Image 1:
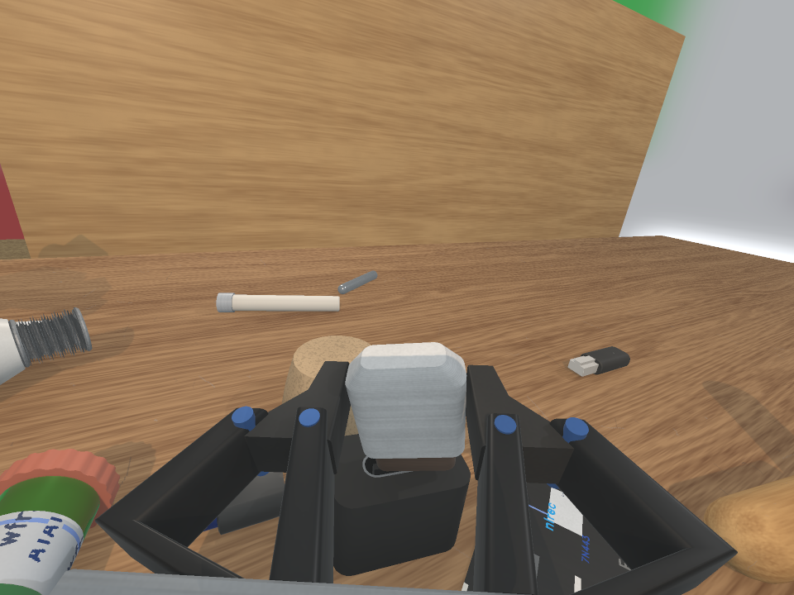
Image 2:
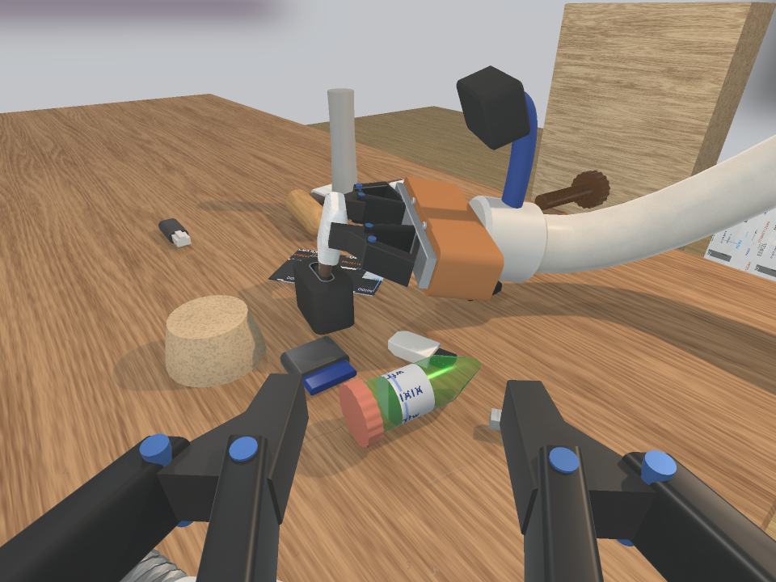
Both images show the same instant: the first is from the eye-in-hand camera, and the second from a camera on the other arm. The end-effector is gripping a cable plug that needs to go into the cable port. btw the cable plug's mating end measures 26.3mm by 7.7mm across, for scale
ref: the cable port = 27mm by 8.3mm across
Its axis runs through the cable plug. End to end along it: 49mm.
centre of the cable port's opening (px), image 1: (403, 460)
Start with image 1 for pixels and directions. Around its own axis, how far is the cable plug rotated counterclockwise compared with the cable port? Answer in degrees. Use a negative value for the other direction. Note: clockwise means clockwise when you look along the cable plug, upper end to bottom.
-18
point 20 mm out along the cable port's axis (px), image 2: (319, 243)
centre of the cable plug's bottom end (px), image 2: (324, 264)
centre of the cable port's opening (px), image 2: (321, 271)
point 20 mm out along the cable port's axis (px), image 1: (409, 413)
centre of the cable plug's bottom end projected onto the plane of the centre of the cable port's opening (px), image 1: (414, 466)
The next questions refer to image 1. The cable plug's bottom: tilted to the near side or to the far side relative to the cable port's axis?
far side
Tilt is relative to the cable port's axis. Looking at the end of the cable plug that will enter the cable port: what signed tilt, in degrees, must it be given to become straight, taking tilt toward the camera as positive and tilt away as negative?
14°
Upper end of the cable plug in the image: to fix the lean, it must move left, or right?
right
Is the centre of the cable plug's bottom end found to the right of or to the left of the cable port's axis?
right
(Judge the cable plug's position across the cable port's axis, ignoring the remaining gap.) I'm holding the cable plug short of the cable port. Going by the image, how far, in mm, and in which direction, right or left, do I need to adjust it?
4.0 mm, left
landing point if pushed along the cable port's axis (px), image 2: (324, 268)
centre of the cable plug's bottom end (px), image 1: (415, 459)
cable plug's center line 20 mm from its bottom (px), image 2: (329, 240)
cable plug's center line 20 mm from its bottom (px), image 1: (411, 423)
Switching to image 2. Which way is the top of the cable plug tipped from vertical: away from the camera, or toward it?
toward
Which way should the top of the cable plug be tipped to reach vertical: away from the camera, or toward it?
away
